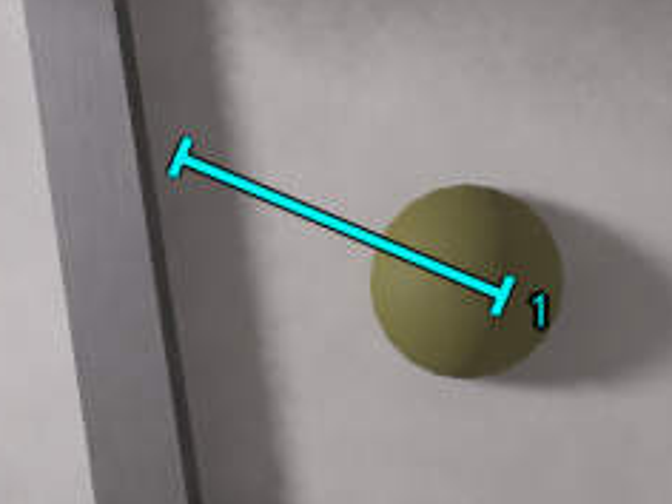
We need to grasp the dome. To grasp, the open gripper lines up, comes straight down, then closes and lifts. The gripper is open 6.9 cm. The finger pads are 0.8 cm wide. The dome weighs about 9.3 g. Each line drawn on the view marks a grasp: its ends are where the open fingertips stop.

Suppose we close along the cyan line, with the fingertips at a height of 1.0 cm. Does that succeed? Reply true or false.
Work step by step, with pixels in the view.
Open fingertips: [180, 157] and [502, 295]
Way in: a finger hits the dome at [502, 300].
Answer: false
